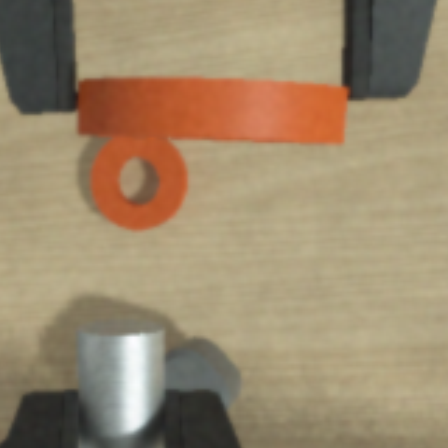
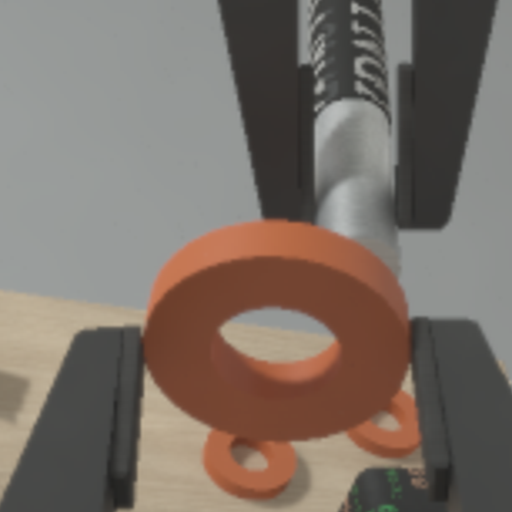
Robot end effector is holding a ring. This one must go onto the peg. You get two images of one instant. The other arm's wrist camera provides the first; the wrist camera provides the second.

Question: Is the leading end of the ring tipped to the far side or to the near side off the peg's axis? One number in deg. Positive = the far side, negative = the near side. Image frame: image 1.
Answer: -2

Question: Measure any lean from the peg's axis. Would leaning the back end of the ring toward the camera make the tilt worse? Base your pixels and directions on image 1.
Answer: No

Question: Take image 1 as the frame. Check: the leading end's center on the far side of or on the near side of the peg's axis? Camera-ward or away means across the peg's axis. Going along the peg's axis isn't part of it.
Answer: Near side

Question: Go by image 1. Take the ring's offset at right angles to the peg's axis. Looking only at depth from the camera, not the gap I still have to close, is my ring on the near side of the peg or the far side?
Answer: It's on the near side.

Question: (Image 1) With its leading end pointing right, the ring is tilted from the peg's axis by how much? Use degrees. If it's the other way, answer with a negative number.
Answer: -2

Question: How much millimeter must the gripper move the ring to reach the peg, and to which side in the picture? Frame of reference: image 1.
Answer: 12.5 mm to the left
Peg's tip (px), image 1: (120, 327)
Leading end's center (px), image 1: (209, 139)
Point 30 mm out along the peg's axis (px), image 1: (118, 125)
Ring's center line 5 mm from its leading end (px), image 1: (211, 100)
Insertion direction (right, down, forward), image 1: [0.01, 0.96, 0.29]
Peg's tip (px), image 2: (358, 270)
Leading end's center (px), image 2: (278, 318)
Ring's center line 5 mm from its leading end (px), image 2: (276, 345)
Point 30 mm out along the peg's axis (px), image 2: (364, 409)
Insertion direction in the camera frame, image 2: [0.01, -0.68, 0.73]
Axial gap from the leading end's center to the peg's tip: 28.3 mm
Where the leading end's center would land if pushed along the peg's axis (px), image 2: (280, 189)
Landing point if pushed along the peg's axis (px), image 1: (206, 348)
